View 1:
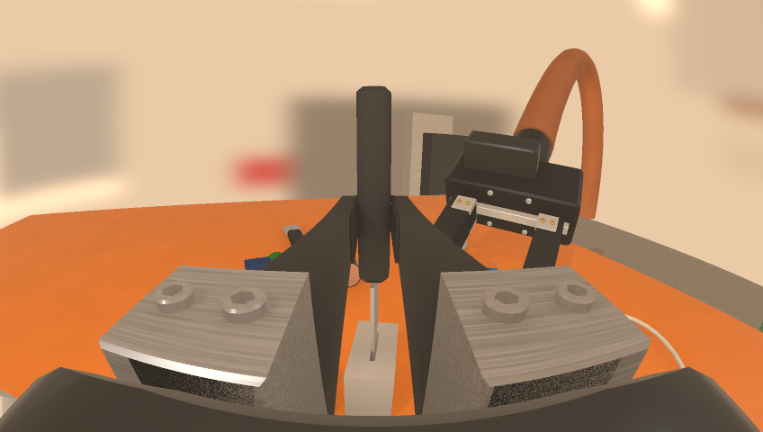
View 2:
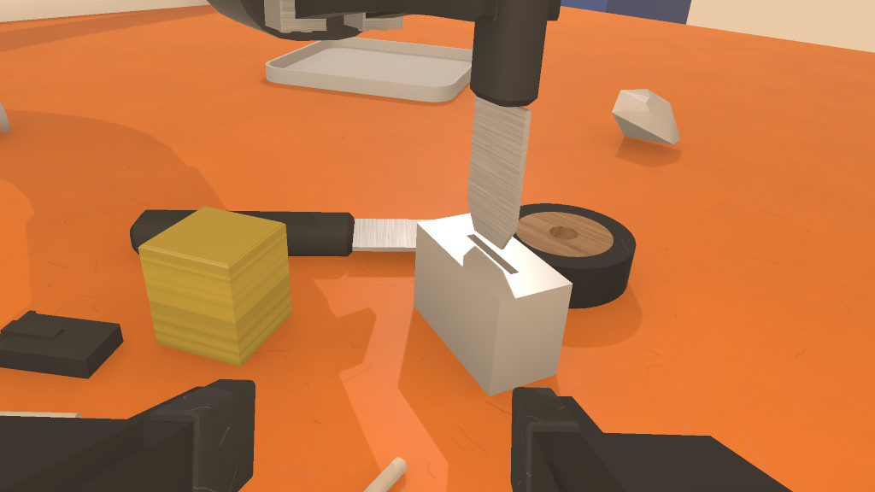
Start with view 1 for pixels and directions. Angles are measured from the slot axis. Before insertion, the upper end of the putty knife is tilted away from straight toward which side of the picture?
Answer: Left
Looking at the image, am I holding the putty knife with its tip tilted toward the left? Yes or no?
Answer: No
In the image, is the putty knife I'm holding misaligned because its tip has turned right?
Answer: Yes
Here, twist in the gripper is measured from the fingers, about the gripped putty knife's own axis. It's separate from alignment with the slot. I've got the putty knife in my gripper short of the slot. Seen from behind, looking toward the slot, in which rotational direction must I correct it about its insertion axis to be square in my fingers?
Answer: Counter-clockwise
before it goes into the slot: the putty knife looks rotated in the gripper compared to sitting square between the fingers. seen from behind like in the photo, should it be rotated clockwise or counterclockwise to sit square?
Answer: counterclockwise
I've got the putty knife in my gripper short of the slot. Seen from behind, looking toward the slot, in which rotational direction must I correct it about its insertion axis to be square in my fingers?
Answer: Counter-clockwise
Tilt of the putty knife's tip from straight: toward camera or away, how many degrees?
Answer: Away, 2°
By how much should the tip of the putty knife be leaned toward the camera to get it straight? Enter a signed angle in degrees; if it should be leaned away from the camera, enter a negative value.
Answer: 2°
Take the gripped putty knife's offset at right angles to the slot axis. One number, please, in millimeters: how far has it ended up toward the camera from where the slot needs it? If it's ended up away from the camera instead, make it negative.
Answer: +2.0 mm
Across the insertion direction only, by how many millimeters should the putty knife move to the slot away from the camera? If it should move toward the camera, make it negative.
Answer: +2.0 mm
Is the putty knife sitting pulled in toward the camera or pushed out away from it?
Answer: Pulled in toward the camera, 2.0 mm.
